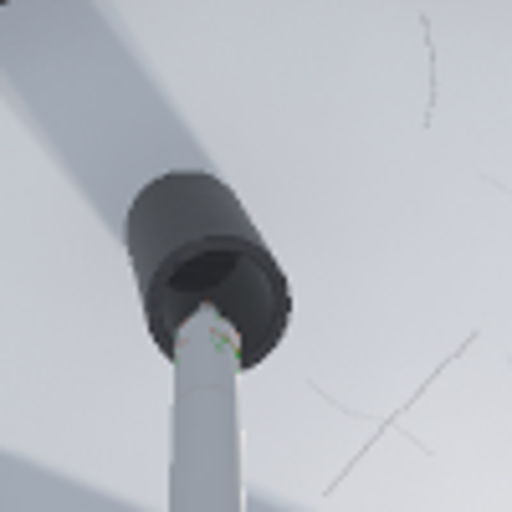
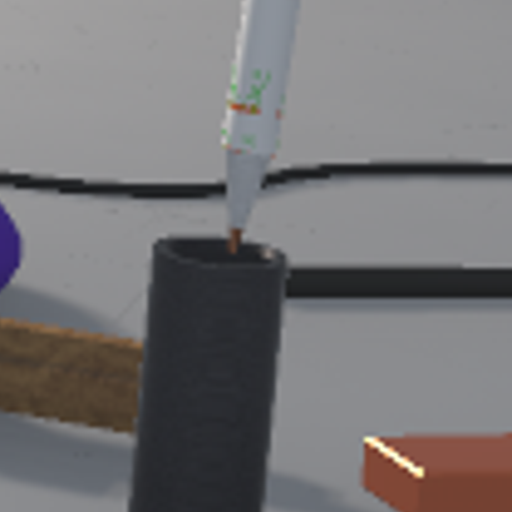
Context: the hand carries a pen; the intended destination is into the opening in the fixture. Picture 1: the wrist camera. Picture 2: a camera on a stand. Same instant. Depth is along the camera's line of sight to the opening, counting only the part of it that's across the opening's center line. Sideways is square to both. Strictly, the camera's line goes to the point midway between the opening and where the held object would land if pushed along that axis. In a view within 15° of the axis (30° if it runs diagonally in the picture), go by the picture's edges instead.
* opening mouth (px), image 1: (218, 306)
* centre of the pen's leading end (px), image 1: (206, 302)
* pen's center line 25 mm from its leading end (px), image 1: (206, 381)
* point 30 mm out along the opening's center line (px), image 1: (247, 373)
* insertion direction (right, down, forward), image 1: [-0.10, -0.23, 0.97]
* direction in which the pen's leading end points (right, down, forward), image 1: [0.00, -0.34, 0.94]
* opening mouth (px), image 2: (220, 251)
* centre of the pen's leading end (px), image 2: (232, 252)
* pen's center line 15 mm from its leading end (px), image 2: (250, 139)
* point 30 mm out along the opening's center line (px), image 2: (241, 27)
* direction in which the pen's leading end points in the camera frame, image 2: [-0.16, 0.99, -0.03]
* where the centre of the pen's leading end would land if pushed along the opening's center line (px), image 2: (232, 253)
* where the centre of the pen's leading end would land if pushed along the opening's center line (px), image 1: (206, 301)
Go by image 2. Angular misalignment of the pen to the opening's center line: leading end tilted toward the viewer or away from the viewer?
toward
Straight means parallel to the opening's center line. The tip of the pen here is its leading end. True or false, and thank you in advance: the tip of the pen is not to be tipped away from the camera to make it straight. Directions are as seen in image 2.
False
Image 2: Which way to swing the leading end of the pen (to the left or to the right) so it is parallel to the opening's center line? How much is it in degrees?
4 degrees right
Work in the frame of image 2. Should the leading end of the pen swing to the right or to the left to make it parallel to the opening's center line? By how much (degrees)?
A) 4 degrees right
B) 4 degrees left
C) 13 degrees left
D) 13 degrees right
A
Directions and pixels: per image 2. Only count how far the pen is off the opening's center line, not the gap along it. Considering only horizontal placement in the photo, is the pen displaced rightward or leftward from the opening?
It's displaced rightward.
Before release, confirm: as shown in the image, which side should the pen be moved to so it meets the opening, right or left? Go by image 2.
Left
